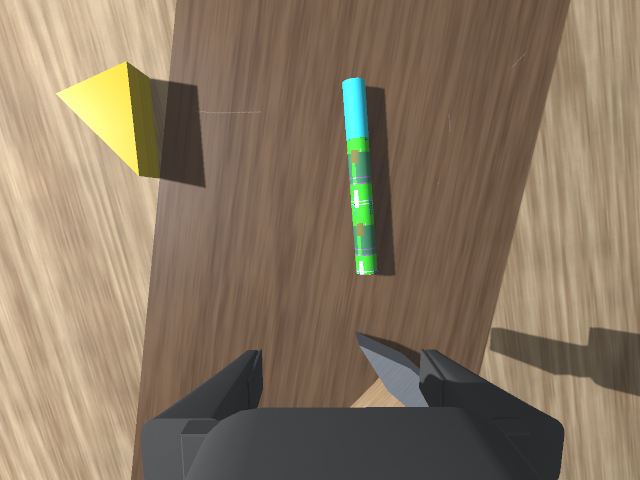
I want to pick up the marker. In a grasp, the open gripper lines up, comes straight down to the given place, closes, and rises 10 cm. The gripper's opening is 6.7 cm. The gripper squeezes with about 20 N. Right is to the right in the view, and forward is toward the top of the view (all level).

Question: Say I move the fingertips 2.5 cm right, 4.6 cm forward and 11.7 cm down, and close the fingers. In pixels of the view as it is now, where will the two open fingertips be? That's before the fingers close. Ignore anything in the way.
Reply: (320, 231) and (406, 231)

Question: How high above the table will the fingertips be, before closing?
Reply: 0.4 cm

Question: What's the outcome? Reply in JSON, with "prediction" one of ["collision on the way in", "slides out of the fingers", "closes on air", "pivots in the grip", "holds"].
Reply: {"prediction": "holds"}

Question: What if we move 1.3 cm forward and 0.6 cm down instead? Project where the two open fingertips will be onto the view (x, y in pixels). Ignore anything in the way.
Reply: (264, 334) and (416, 333)

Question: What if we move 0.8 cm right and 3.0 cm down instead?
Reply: (288, 338) and (417, 338)

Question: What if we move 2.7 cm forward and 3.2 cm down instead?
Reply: (272, 287) and (401, 287)

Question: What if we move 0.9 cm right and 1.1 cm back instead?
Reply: (285, 394) and (440, 393)
